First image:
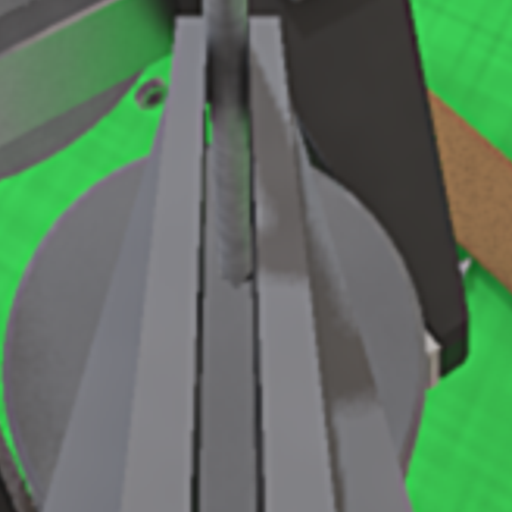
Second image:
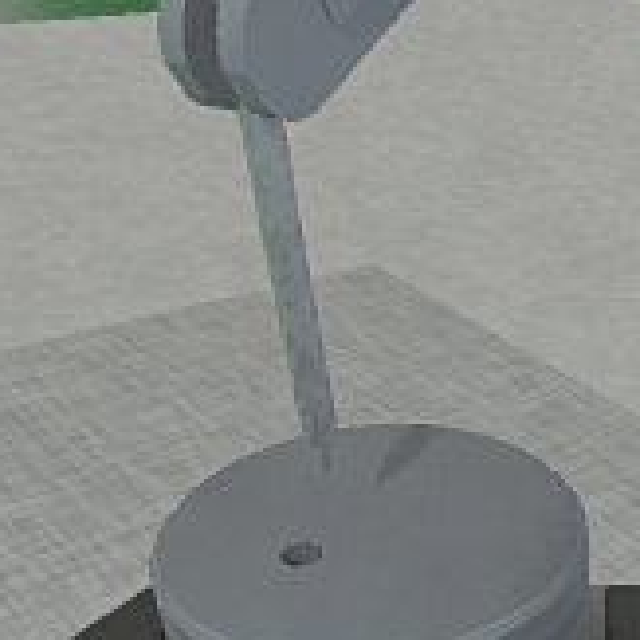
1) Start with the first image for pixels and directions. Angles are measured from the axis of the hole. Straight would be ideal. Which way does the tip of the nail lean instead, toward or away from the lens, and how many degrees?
Toward the lens, 3°
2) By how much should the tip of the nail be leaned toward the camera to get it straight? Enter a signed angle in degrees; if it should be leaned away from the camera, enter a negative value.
-3°
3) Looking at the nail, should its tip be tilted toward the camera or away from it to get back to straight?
away
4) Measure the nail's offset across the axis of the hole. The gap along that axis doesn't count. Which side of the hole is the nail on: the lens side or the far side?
the lens side
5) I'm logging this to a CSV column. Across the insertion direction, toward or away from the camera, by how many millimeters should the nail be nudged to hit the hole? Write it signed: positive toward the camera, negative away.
-4.6
